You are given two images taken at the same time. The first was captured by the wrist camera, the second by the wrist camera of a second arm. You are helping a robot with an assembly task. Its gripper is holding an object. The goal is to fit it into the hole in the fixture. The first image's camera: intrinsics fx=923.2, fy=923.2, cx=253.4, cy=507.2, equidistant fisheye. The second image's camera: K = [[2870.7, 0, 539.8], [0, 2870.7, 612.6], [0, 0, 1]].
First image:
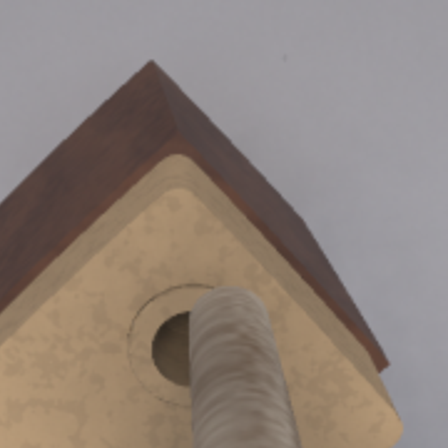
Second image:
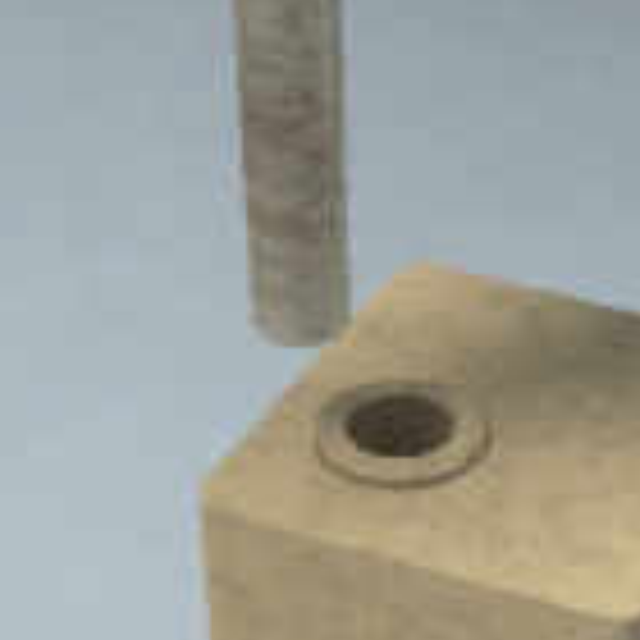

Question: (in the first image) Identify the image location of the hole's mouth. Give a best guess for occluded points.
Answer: (193, 349)

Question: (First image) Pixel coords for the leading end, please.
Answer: (228, 320)

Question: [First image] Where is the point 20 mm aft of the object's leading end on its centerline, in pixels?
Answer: (237, 379)

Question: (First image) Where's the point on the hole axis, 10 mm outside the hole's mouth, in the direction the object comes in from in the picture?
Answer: (194, 375)

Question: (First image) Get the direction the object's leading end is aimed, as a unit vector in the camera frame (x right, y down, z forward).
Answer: [-0.08, -0.54, 0.84]

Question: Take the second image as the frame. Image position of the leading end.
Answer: (301, 326)

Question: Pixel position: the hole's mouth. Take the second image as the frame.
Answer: (400, 426)

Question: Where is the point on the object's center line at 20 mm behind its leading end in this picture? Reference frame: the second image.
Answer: (294, 172)

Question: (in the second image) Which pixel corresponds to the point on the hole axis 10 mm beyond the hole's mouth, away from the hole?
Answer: (398, 354)

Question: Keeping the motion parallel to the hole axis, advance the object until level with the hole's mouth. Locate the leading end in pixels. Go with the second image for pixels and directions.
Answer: (306, 424)

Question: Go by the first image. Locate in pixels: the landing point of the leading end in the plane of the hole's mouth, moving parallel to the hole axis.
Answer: (223, 289)

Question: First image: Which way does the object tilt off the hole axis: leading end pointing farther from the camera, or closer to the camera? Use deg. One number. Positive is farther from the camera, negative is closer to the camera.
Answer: 0

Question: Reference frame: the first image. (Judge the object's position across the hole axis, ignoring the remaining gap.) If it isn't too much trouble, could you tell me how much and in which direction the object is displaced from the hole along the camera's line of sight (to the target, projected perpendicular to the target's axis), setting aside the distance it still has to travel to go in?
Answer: 9.4 mm toward the camera

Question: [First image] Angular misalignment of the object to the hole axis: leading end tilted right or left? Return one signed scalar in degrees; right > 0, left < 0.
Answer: 0

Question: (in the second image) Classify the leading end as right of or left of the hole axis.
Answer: Left

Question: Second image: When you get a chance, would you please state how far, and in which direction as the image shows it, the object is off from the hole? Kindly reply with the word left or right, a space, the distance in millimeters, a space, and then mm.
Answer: left 10.9 mm
